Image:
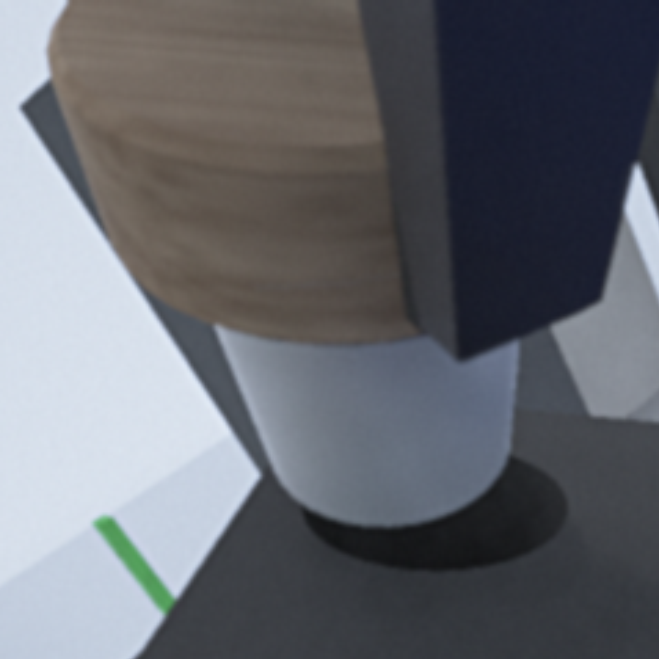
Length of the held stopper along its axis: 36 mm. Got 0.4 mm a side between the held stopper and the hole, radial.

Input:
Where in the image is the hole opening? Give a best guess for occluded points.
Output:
(437, 501)
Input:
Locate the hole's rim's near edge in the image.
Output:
(441, 571)
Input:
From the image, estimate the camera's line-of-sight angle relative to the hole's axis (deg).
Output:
61.5°
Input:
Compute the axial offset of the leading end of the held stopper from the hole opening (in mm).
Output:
7.4 mm
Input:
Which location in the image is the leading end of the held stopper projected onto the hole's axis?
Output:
(435, 430)
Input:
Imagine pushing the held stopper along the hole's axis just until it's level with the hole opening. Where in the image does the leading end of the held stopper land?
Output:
(395, 511)
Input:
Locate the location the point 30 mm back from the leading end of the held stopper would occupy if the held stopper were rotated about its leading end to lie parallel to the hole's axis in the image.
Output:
(373, 66)
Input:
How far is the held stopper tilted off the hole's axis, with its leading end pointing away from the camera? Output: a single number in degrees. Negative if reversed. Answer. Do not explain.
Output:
+16.9
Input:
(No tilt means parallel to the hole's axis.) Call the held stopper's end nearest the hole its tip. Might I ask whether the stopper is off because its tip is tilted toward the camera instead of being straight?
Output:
No
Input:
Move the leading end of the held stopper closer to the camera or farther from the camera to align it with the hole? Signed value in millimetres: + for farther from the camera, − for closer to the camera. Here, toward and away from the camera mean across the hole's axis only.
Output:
+1.8
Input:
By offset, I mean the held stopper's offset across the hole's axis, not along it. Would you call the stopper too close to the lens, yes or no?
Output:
Yes
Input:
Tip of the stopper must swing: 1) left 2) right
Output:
1
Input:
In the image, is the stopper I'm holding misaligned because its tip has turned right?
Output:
Yes
